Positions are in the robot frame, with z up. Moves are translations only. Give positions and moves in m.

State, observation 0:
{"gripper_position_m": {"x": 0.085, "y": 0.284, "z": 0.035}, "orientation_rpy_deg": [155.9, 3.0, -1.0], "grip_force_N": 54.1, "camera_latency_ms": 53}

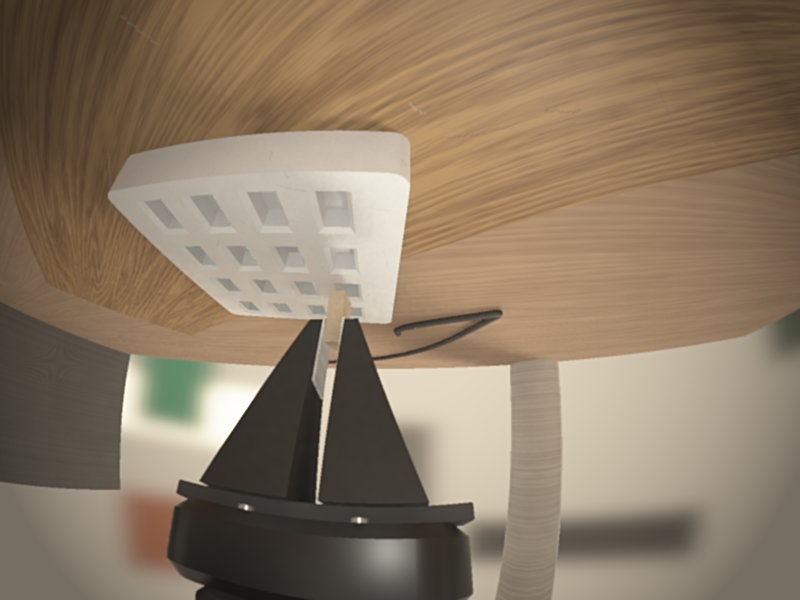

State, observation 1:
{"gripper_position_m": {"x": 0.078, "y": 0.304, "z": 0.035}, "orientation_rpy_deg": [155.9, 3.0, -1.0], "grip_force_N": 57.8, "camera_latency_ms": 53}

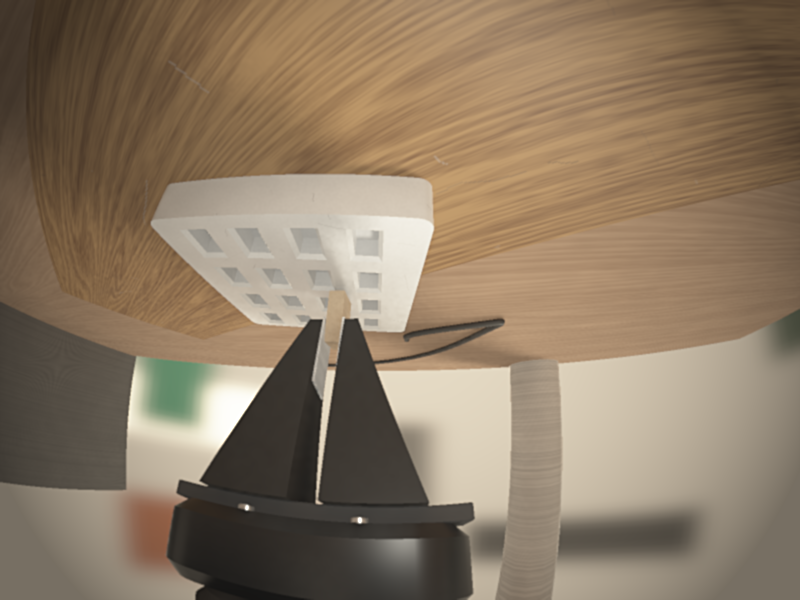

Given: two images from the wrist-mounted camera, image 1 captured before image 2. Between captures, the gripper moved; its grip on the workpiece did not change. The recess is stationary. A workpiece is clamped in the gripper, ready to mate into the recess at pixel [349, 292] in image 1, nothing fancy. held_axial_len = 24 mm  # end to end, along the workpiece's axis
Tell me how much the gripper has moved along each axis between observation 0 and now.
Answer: {"x": -0.007, "y": 0.020, "z": 0.000}

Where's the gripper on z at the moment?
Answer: 0.035
